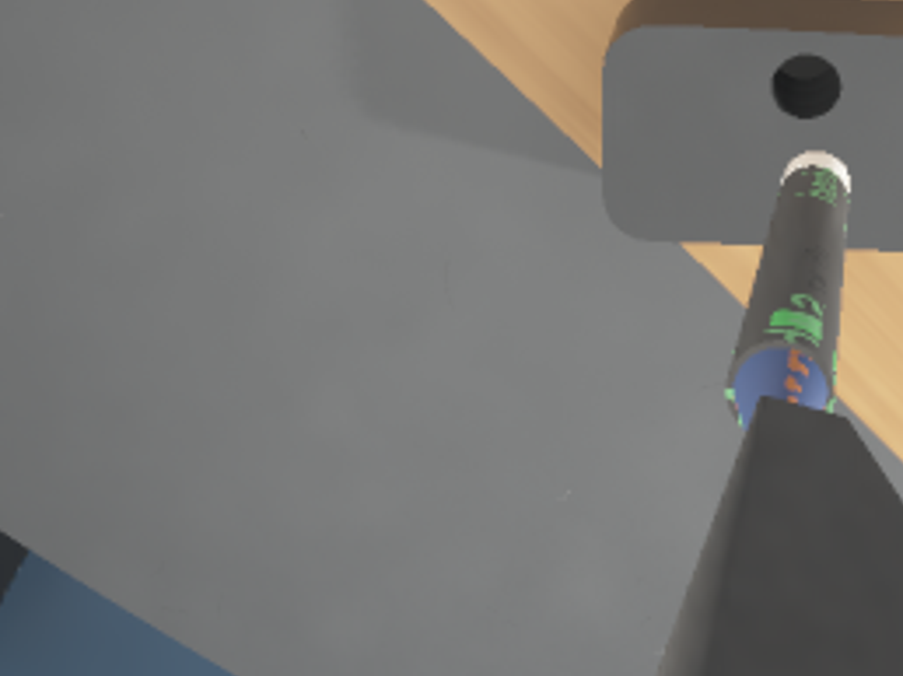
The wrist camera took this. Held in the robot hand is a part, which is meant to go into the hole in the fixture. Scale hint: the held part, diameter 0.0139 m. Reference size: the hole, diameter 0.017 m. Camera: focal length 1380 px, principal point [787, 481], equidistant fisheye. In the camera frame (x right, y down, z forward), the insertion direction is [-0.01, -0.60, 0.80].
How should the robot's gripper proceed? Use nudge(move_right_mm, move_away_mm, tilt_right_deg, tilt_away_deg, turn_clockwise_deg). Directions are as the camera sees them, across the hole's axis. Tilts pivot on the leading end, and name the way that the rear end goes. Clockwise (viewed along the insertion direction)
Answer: nudge(-0.8, -0.2, 3, 12, 0)
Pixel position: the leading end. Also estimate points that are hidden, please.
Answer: [816, 183]
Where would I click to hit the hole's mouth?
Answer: [806, 86]
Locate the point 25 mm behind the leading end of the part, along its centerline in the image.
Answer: [810, 213]
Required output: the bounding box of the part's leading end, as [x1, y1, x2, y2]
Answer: [787, 155, 844, 211]
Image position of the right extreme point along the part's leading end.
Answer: [844, 181]
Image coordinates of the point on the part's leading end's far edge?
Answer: [817, 211]
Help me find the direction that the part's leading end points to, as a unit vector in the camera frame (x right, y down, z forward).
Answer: [0.06, -0.43, 0.90]
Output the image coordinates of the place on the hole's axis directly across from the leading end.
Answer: [812, 182]
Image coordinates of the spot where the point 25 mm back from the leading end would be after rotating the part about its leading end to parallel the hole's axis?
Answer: [819, 238]
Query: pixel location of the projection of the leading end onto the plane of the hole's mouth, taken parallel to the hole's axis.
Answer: [809, 87]
